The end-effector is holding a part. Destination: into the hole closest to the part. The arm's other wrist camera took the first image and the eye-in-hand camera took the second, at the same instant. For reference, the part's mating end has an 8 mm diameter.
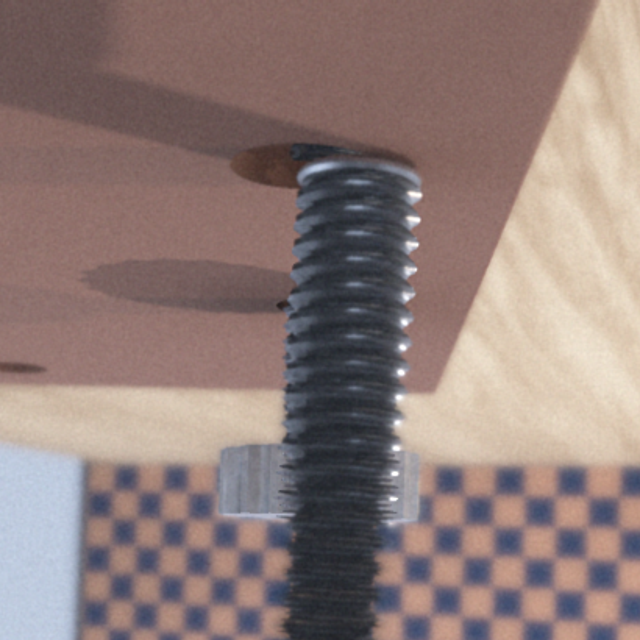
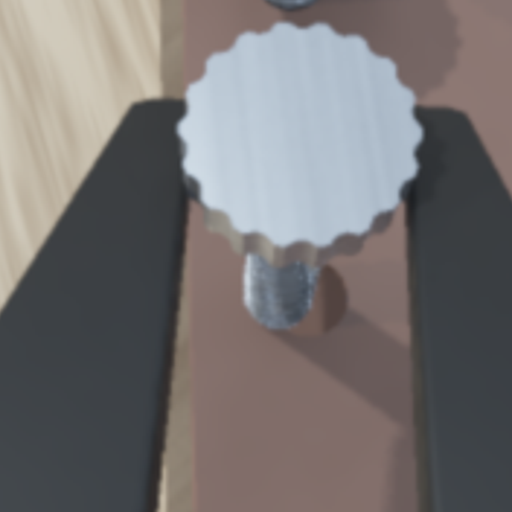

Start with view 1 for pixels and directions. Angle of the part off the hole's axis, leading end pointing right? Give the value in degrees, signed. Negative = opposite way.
2.2
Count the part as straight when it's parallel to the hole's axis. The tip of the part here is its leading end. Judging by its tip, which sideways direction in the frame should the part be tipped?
Left
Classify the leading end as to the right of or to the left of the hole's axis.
right
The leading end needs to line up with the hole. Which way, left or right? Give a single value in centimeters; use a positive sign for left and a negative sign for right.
0.35
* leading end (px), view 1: (359, 173)
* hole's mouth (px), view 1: (303, 167)
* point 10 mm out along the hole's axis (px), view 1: (298, 325)
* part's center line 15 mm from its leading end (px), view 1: (343, 411)
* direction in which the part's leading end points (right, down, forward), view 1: [0.07, -0.99, 0.08]
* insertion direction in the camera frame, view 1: [0.03, -1.00, 0.08]
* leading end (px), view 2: (279, 297)
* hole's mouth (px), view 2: (309, 297)
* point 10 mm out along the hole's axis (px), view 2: (310, 274)
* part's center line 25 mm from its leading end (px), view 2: (287, 234)
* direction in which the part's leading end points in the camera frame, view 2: [-0.14, 0.38, 0.91]
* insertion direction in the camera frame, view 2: [-0.10, 0.39, 0.92]
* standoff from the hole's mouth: 0.03 cm
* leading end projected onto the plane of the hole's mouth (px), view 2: (279, 298)
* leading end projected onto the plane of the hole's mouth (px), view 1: (359, 169)
